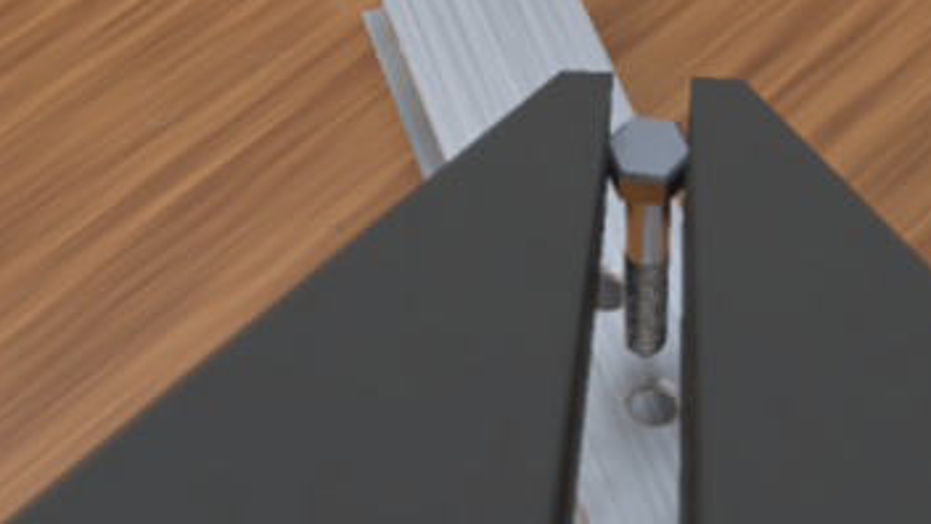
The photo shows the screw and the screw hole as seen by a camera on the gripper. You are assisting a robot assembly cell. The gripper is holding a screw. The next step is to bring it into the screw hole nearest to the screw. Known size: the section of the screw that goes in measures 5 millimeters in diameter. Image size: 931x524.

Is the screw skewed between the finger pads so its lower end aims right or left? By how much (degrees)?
right, 1°

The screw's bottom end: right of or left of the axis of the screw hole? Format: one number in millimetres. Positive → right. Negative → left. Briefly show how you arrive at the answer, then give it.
Lower end at (645, 339), screw hole at (654, 402)
Gap along the axis ≈ 7.2 mm
Pushed straight in, it lands at (642, 372)
Its miss has a component of 14.1 px left
Scale that way ≈ 8.89 px/mm
Offset = 14.1 / 8.89 = 1.6 mm
So: -1.6

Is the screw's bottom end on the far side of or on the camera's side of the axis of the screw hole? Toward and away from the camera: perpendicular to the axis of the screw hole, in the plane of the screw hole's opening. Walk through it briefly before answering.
Lower end at (645, 339), screw hole at (654, 402)
Gap along the axis ≈ 7.2 mm
Pushed straight in, it lands at (642, 372)
Its miss has a component of 28.6 px away from the camera
Scale that way ≈ 7.71 px/mm
Offset = 28.6 / 7.71 = 3.7 mm
So: far side

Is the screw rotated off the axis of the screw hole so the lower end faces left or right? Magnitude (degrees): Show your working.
Lower end at (645, 339)
30 mm back along its center line: (648, 173)
If it were straight, that would be at (655, 179)
The difference has a component of 7.9 px left
At about 10.27 px/mm, that's 7.9 / 10.27 = 0.8 mm
Its top leans asin(0.8 / 30) = 2° that way, so its lower end points right
So: right, 2°

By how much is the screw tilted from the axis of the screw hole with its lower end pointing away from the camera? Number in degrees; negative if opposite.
-1
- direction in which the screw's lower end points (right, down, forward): [0.07, 0.62, 0.78]
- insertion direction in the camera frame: [0.04, 0.60, 0.80]
